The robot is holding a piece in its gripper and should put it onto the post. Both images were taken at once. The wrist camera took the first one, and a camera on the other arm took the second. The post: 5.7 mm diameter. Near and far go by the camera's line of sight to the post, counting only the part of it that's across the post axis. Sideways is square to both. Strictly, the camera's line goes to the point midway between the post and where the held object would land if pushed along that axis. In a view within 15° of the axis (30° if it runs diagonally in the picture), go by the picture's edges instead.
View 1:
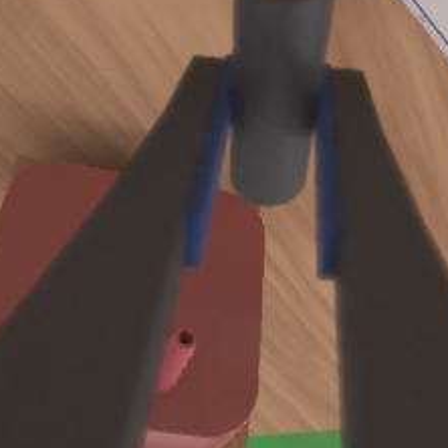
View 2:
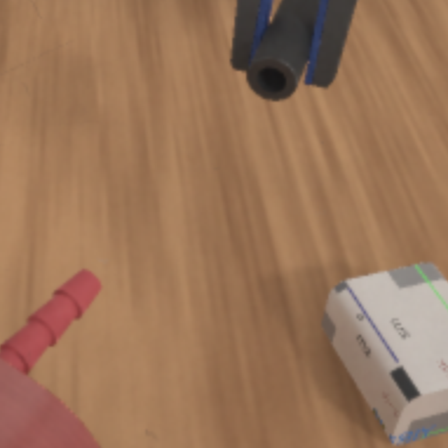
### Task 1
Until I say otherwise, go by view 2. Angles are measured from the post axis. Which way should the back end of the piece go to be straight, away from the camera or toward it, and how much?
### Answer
Toward the camera, 7 degrees.
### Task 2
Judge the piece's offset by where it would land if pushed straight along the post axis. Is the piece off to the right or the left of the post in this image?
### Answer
The left
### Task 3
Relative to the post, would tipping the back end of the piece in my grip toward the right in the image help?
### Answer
Yes
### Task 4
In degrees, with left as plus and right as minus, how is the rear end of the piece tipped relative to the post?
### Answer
+12°
